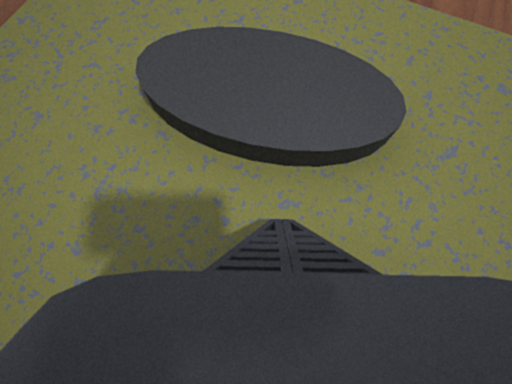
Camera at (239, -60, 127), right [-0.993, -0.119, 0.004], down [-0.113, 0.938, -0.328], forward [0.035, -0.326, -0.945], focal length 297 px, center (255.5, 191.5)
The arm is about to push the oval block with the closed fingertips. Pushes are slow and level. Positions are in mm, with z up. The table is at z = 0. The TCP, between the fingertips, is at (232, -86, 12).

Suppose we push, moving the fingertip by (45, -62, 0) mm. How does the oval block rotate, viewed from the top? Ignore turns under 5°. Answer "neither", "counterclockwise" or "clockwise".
clockwise

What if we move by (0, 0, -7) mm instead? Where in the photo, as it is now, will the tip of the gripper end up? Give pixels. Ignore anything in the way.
(279, 232)

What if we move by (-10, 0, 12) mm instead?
(312, 225)

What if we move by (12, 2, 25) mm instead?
(248, 215)

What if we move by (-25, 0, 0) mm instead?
(344, 236)
